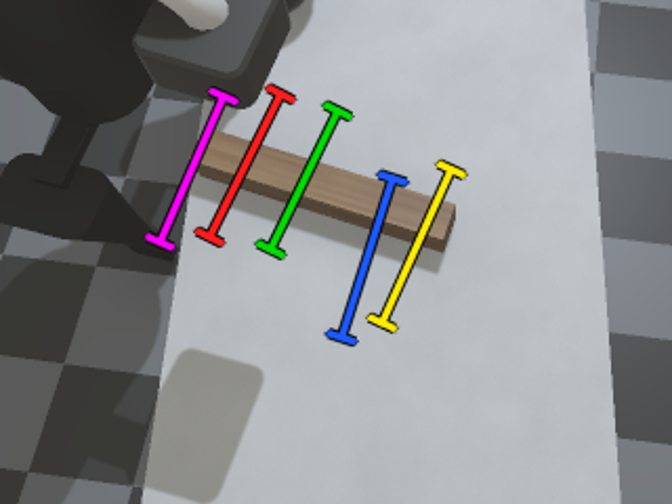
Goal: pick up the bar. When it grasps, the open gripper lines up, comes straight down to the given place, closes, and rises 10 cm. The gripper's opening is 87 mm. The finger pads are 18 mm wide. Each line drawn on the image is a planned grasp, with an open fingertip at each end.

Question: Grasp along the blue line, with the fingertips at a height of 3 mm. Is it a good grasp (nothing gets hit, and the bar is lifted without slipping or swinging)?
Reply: Yes.
